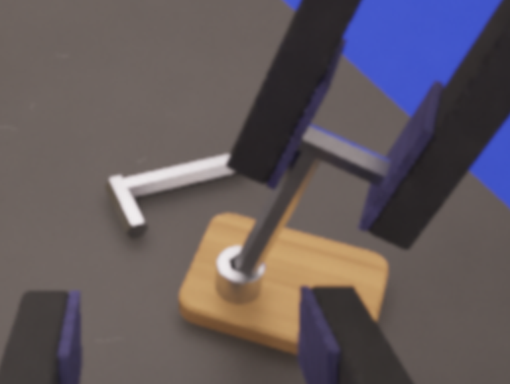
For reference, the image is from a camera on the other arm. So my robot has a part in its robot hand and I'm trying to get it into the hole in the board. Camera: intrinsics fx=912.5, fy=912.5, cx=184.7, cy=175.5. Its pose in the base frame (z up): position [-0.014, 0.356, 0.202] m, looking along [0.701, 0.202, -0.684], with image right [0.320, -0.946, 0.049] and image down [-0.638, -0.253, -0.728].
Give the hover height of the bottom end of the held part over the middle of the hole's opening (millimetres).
1
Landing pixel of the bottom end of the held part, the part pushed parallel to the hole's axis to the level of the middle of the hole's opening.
(245, 269)
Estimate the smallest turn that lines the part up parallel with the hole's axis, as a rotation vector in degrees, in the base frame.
[-14, 0, 0]
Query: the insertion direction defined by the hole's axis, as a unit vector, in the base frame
[0.00, 0.00, -1.00]
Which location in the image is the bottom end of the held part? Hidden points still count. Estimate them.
(245, 267)
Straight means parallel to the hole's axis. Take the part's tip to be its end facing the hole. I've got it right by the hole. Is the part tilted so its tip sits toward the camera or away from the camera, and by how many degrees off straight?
Tip away from the camera, 2°
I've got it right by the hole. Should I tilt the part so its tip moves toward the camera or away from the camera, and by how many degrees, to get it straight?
Tip toward the camera, 2°
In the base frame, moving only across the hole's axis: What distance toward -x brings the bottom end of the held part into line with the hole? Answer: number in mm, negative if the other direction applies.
-1
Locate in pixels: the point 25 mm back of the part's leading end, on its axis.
(277, 209)
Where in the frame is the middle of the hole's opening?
(241, 263)
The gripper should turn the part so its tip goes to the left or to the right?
So the tip goes to the right.
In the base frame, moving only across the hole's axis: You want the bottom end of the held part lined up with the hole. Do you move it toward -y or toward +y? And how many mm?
2 mm +y
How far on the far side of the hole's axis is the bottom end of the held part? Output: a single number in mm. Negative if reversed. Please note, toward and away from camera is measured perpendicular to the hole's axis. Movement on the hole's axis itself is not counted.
-2
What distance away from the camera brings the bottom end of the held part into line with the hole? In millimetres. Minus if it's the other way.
2
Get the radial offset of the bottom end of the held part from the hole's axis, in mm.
2
